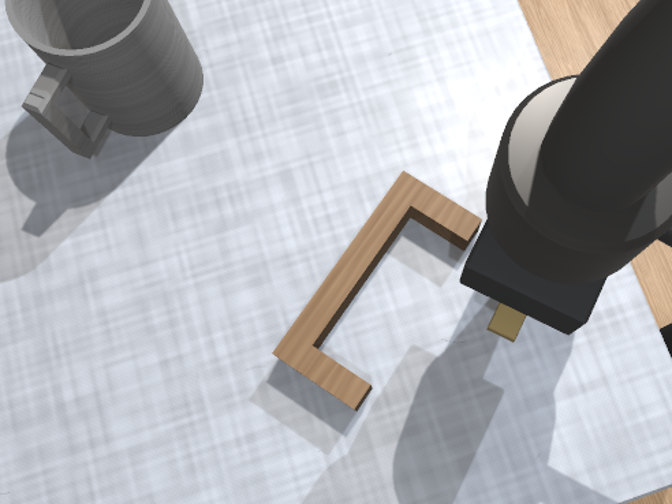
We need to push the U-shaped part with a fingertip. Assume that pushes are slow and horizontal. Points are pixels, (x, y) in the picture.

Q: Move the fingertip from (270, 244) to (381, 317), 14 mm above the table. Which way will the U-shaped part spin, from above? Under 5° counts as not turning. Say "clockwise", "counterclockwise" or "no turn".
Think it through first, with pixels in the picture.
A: In the picture, it goes mostly right.
The center of mass is at (367, 280).
The push's line passes below the center of mass.
Pushing right, below the center of mass, turns it counterclockwise.
Answer: counterclockwise
